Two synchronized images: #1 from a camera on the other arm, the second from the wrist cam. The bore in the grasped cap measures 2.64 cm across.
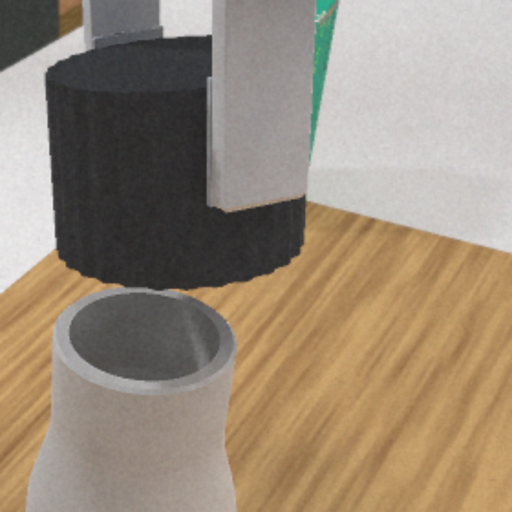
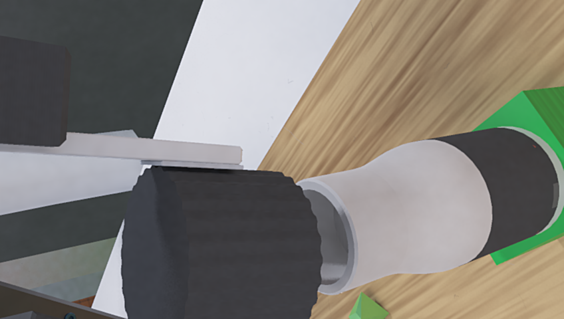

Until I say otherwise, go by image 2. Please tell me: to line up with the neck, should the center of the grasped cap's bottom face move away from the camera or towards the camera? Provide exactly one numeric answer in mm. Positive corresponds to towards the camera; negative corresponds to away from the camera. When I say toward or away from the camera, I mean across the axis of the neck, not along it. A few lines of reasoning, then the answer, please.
Image 2: leading end at (270, 253), neck at (315, 237)
Image 1: leading end at (176, 241), neck at (143, 334)
Let g be the gap along the axis, d the offset away from image 2's camera, and s the offset downward in image 2
s ≈ 0.6 mm
In image 2 it looks 9.2 mm out along the axis: 0.81 g + 0.59 d = 9.2
In image 1 it looks 12.9 mm out along the axis: 0.8 g - 0.42 d - 0.42 s = 12.9
Solving: g = 14.3 mm, d = -4.1 mm
Answer: -4.1
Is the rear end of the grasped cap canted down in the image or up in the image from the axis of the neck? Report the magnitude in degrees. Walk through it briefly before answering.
Leading end at (270, 253)
20 mm back along its center line: (174, 258)
If it were straight, that would be at (175, 280)
The difference has a component of 21.5 px up in the image
At about 5.85 px/mm, that's 21.5 / 5.85 = 3.7 mm
Its rear end leans asin(3.7 / 20) = 11° that way, so its leading end points down in the image
Answer: up, 11°
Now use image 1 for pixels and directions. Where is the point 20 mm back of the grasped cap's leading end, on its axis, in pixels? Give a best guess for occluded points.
(174, 94)
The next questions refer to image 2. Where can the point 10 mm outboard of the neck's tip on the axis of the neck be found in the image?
(277, 247)
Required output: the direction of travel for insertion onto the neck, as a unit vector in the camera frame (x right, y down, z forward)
[0.82, -0.13, 0.56]
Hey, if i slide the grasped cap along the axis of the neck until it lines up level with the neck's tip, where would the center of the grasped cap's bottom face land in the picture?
(326, 237)
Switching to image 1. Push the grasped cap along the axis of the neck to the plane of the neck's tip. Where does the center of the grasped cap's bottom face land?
(167, 326)
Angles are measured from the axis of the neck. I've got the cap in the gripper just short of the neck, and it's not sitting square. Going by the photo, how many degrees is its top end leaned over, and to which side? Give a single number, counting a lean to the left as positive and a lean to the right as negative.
6°
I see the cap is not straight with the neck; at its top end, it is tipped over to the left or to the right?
It is tipped to the left.
